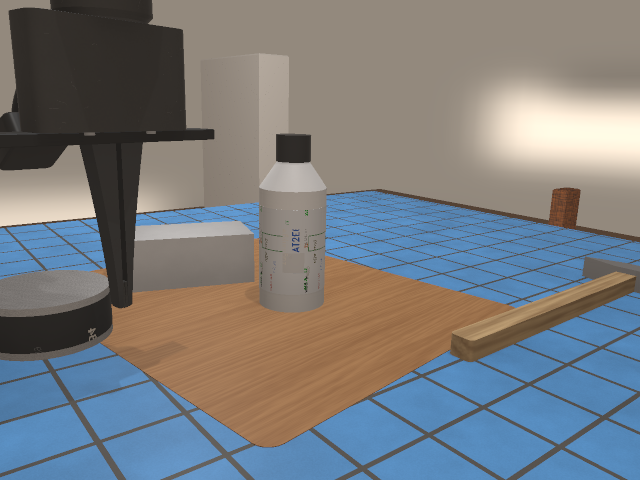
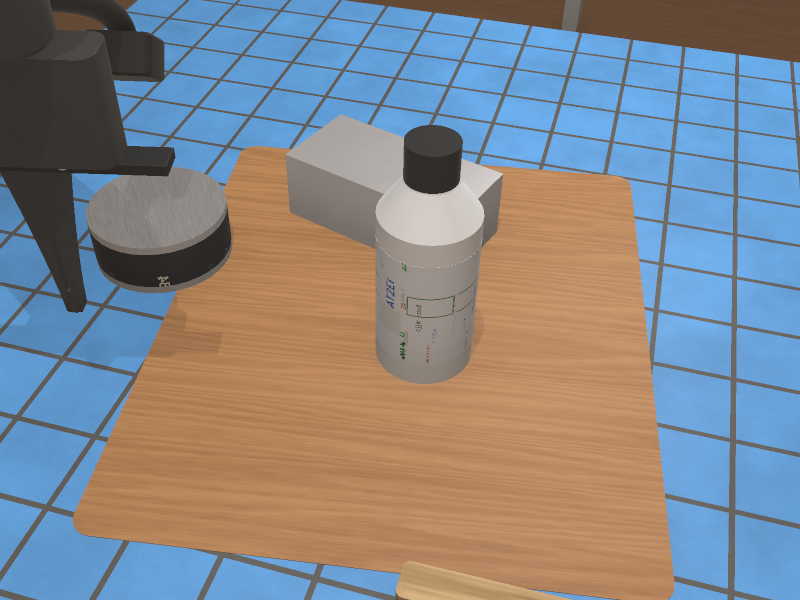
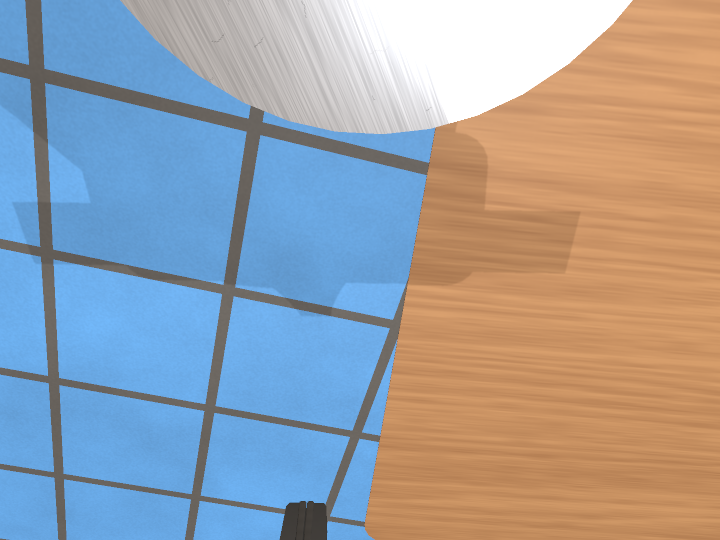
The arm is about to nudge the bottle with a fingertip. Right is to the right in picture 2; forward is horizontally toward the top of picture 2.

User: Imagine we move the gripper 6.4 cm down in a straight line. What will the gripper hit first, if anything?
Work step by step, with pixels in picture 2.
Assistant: Path of the gripper's tip: (77, 307) to (102, 392)
Height above the table: 5.3 cm to -1.1 cm
After 5.4 cm, a finger hits the table at (102, 374).
Answer: The table
